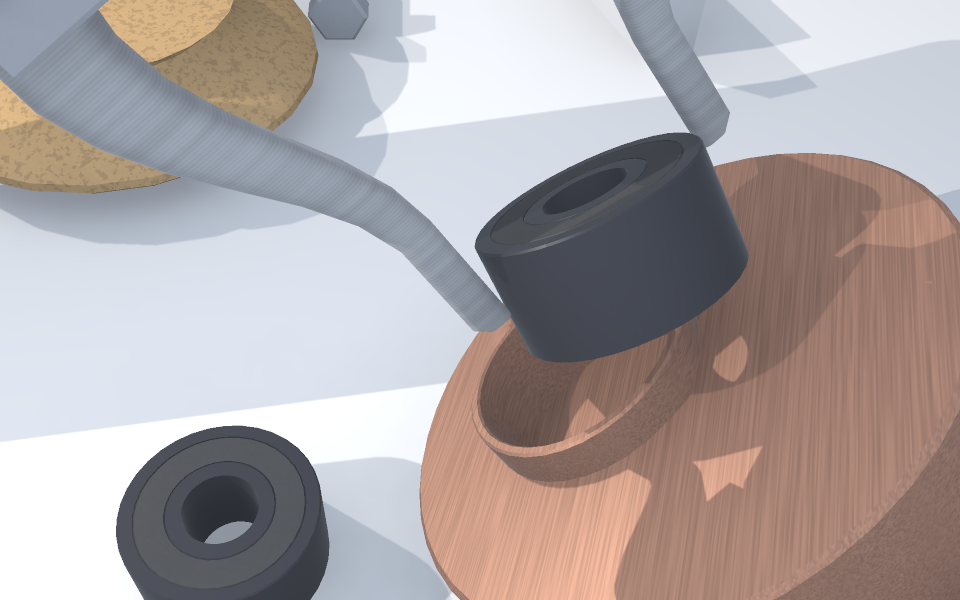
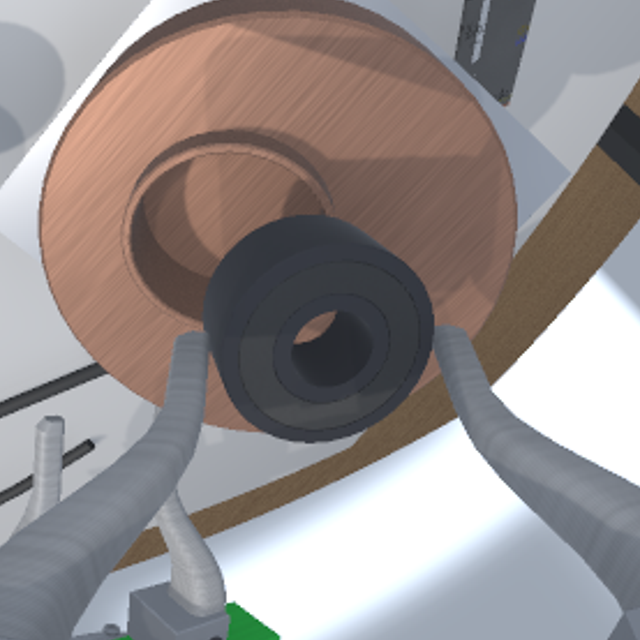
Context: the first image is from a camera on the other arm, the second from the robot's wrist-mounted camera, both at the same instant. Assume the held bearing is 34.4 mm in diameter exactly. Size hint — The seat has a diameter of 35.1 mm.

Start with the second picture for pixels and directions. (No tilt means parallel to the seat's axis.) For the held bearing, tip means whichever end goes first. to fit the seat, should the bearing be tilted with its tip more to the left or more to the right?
right
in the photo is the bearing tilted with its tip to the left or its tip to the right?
left
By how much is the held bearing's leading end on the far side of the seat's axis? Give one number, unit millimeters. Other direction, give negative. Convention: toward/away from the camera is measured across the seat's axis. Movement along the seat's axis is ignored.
9.3
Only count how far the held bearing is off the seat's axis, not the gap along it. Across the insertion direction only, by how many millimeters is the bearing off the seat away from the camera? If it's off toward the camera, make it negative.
+9.3 mm
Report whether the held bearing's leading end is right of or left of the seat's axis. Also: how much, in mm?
Right, 12.1 mm
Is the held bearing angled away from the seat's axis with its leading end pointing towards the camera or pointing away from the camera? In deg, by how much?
Away, 11°
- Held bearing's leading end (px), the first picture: [632, 294]
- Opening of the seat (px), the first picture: [569, 352]
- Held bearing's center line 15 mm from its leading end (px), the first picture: [590, 203]
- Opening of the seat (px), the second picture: [229, 246]
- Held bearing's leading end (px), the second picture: [301, 309]
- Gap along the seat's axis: 6.9 mm
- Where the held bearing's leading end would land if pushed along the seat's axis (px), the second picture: [299, 288]
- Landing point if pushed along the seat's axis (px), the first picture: [655, 324]
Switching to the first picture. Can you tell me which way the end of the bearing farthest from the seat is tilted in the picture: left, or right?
Right
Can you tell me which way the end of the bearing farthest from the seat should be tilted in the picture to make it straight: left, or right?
Left
